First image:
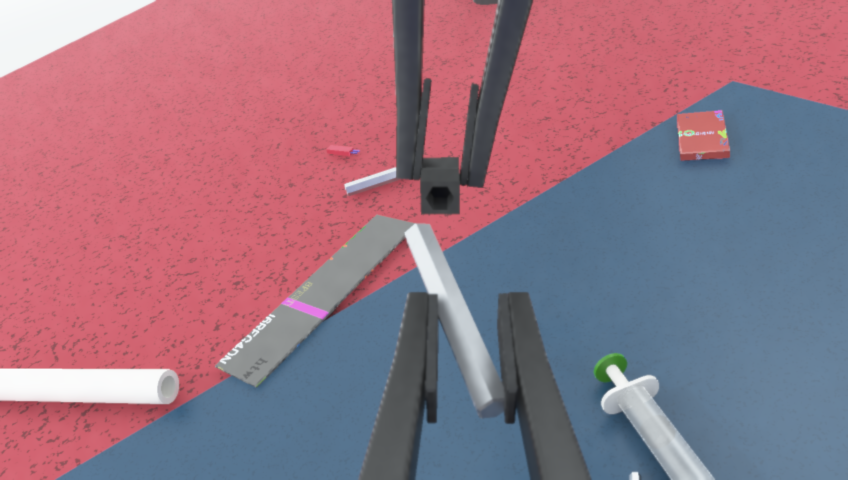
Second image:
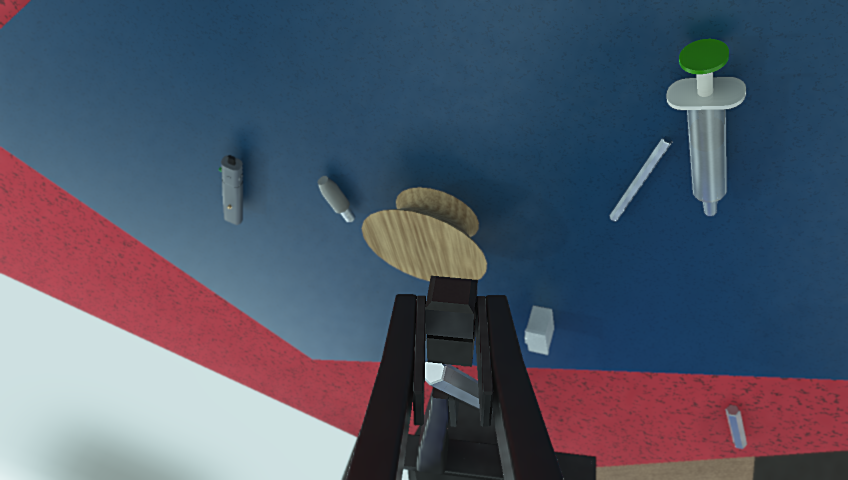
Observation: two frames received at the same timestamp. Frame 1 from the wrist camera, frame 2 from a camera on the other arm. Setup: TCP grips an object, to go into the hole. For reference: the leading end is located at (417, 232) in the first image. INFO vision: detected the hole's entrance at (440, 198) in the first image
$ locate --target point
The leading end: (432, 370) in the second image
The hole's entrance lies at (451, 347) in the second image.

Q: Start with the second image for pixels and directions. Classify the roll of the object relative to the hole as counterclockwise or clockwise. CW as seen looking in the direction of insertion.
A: Clockwise
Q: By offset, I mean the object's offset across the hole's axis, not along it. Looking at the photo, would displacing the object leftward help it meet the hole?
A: No
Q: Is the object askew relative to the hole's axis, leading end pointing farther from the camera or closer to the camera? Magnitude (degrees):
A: 19.1° closer
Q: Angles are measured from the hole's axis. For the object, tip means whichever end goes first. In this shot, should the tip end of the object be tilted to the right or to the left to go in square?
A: It should be tilted to the right.
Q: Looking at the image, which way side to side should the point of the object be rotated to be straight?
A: Right
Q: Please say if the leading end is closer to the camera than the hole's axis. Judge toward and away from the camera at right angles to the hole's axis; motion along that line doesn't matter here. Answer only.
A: No
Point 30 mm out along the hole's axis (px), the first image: (438, 242)
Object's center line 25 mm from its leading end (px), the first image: (447, 301)
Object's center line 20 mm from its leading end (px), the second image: (457, 383)
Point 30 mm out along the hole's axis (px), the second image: (451, 404)
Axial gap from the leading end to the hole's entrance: 17.2 mm
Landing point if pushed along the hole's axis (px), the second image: (431, 335)
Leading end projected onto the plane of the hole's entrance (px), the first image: (420, 208)
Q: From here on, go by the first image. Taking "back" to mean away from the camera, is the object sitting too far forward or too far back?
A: too far back
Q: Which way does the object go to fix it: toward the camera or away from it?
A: Toward the camera, 3.5 mm.
